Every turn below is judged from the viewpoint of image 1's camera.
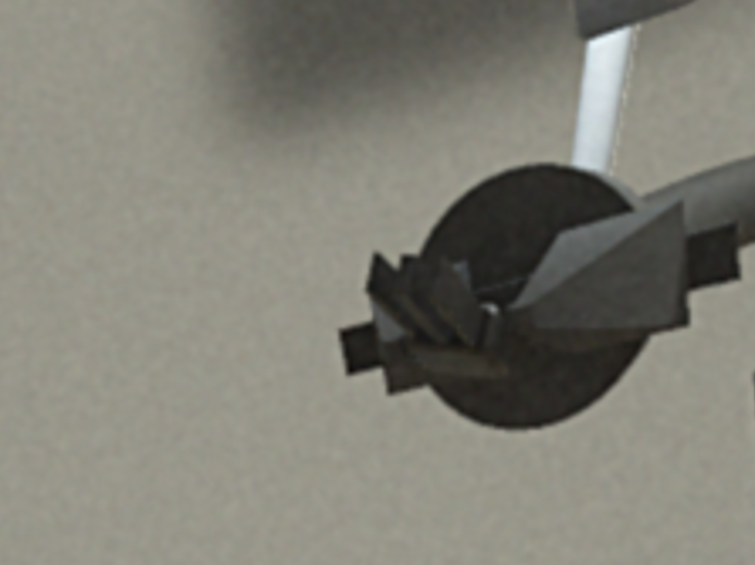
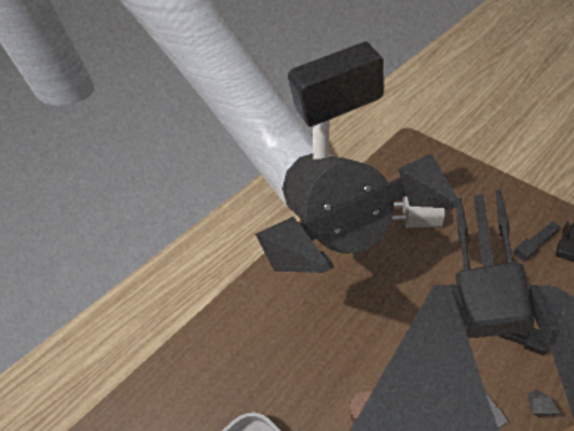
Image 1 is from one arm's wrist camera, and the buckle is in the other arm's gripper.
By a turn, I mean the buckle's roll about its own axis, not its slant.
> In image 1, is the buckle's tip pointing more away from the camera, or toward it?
toward
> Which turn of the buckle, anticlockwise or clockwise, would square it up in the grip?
anticlockwise
